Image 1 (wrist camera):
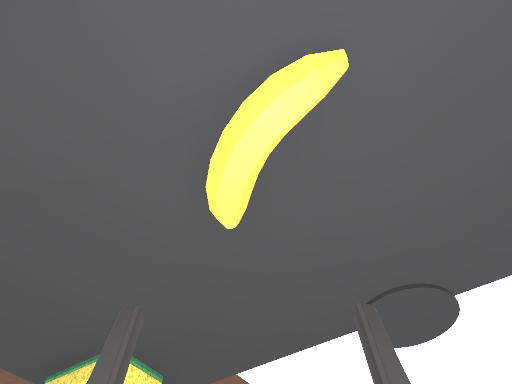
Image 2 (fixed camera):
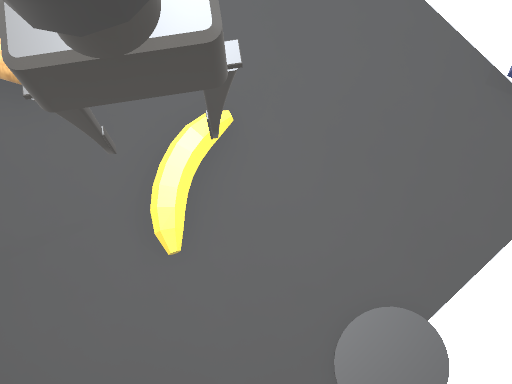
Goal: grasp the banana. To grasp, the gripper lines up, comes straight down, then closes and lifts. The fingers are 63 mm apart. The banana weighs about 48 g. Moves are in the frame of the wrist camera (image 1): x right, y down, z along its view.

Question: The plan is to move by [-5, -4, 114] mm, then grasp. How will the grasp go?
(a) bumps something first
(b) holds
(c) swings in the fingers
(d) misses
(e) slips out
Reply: d

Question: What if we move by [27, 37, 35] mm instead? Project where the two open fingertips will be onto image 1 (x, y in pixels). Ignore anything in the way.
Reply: [240, 371] and [394, 368]

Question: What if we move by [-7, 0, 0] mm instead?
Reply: [118, 311] and [331, 309]

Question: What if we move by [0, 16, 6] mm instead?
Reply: [148, 354] and [348, 351]
